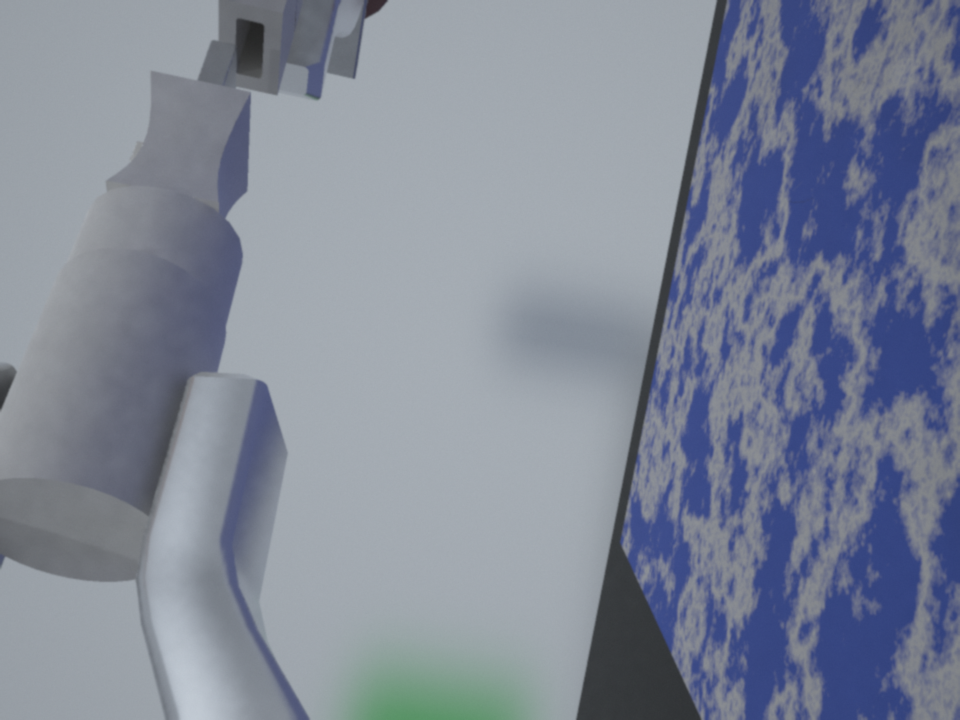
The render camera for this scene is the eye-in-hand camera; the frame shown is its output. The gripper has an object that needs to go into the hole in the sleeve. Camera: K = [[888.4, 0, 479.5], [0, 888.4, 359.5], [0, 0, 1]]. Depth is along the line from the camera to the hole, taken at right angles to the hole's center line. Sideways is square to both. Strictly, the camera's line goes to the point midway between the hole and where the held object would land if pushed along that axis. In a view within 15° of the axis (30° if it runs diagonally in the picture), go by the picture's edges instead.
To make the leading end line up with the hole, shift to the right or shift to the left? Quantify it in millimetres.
2.3 mm right
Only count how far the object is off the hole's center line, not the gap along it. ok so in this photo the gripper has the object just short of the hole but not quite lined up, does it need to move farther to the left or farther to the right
farther to the right
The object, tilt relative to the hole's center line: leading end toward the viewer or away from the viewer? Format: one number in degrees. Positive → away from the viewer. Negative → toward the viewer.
0
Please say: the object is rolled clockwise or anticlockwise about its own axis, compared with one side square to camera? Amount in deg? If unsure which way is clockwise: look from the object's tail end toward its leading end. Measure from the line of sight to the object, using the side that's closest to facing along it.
14° anticlockwise
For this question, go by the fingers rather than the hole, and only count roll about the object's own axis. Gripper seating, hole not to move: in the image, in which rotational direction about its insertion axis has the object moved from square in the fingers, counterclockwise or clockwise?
Clockwise
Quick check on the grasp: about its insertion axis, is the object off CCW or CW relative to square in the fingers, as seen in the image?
CW
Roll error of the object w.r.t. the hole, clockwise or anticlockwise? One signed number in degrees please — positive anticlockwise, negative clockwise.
0
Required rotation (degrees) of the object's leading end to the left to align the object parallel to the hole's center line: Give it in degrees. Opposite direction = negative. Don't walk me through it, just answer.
0
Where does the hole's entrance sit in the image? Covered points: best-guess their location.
(249, 49)
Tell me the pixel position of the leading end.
(224, 68)
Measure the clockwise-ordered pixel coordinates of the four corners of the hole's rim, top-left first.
(236, 17), (264, 23), (262, 79), (235, 73)
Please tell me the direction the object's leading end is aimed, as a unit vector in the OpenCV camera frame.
[0.04, -0.81, 0.58]
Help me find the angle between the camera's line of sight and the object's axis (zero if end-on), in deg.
40
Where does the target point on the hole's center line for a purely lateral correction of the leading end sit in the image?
(242, 71)
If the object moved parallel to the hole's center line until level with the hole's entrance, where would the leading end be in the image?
(231, 46)
